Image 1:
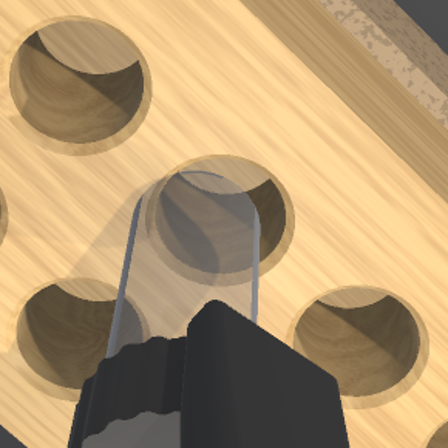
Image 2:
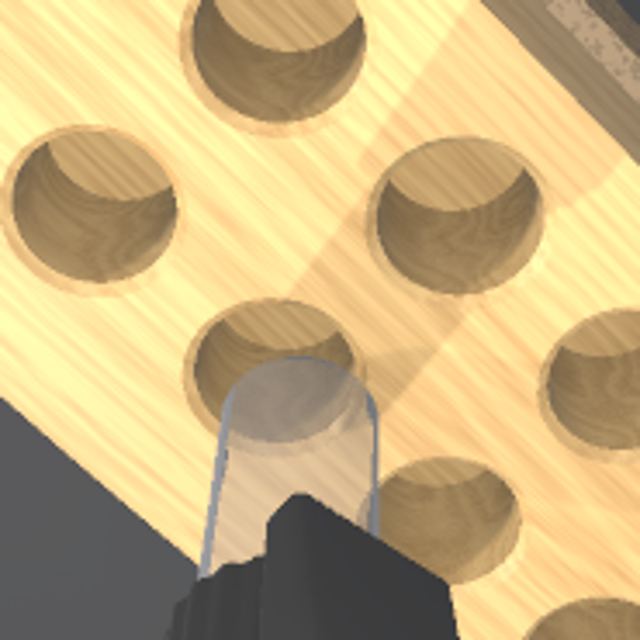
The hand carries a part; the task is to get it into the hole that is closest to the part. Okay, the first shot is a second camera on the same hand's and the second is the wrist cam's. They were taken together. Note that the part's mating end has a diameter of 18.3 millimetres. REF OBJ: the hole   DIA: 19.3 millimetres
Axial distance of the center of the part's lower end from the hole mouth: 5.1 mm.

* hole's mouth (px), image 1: [220, 221]
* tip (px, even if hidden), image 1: [196, 224]
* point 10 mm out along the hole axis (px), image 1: [217, 258]
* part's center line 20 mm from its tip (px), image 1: [187, 305]
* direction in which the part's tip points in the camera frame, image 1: [0.00, -0.30, 0.95]
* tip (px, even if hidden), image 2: [300, 420]
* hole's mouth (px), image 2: [274, 380]
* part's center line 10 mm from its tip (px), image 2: [297, 466]
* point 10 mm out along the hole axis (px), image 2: [270, 423]
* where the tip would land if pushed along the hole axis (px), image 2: [302, 398]
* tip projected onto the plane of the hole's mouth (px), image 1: [198, 206]

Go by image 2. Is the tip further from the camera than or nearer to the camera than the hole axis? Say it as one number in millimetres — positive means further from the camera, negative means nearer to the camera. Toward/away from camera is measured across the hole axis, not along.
2.2

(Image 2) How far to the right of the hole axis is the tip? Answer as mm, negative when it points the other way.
3.4

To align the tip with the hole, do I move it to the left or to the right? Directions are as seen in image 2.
left

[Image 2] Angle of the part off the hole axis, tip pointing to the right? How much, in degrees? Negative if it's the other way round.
0

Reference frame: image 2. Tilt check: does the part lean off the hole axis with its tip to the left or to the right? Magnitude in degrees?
0°

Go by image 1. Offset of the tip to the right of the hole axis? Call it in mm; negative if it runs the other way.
-3.4

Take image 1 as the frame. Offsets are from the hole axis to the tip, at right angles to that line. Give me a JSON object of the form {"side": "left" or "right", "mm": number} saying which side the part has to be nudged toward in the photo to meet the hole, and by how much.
{"side": "right", "mm": 3.4}
